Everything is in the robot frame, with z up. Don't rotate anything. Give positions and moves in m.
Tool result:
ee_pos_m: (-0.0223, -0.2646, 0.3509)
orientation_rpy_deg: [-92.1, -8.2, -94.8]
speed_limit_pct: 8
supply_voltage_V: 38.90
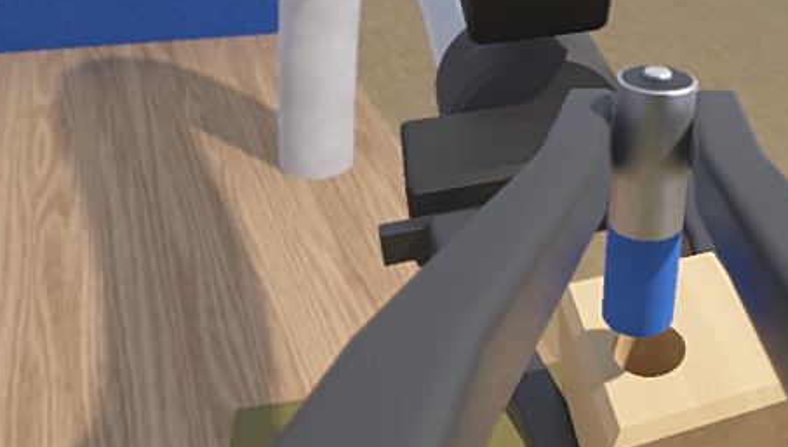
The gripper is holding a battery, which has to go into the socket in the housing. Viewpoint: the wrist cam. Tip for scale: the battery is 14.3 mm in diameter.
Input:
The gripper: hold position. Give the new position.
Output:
(-0.0223, -0.2646, 0.3509)
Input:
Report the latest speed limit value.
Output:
8%
